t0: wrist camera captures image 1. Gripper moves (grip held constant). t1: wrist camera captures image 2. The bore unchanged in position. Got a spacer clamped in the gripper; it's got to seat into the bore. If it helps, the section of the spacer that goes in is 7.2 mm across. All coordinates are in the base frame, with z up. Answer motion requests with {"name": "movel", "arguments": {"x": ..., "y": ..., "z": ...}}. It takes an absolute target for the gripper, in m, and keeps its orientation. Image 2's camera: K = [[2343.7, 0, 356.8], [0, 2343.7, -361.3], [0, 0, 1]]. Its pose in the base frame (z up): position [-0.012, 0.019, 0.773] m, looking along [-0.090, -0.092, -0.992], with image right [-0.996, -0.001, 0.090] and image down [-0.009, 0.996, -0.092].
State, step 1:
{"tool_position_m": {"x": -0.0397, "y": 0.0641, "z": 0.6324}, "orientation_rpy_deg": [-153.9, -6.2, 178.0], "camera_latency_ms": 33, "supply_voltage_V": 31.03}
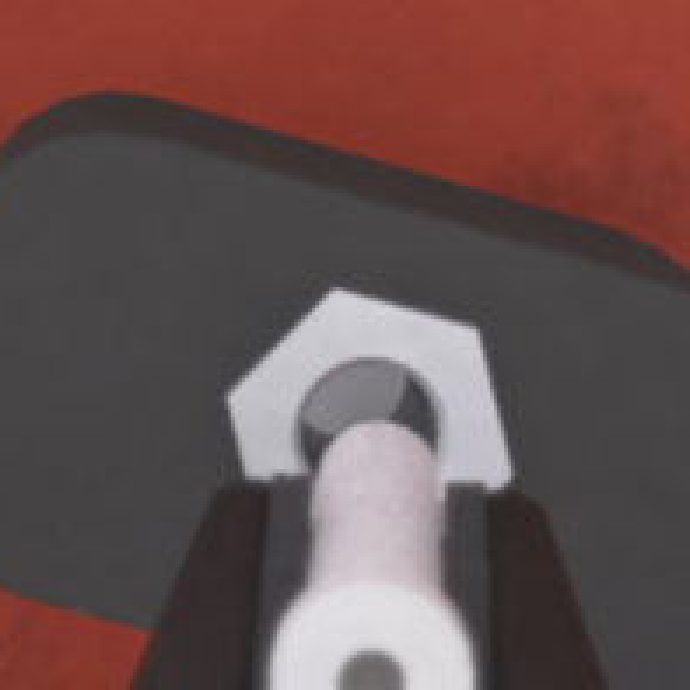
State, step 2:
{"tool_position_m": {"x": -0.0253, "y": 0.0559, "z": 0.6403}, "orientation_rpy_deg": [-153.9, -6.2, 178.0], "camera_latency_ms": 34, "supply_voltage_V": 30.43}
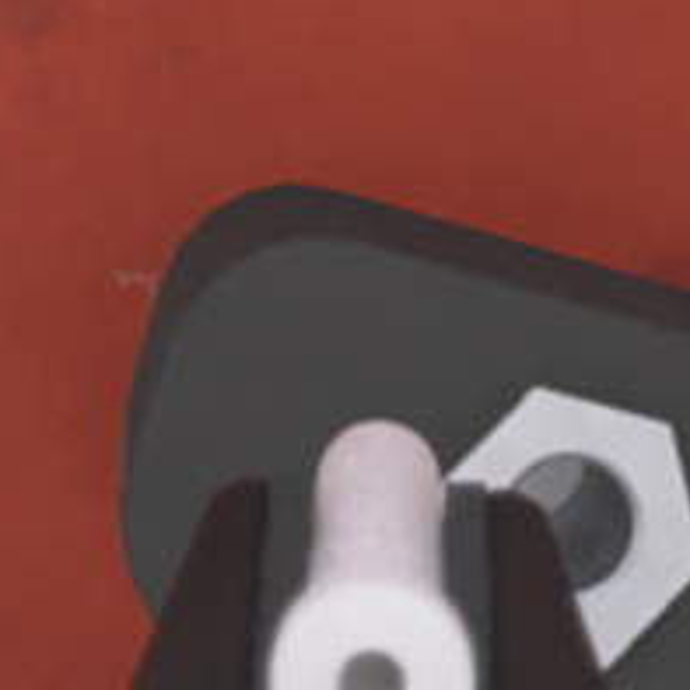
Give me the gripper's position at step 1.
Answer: {"x": -0.0397, "y": 0.0641, "z": 0.6324}
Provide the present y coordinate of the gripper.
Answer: 0.0559 m
